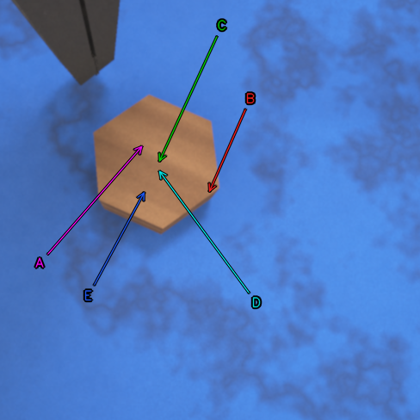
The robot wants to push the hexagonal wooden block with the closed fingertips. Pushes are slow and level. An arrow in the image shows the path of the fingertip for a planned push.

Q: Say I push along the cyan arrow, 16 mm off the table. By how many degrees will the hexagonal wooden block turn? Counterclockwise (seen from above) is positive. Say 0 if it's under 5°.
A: 0
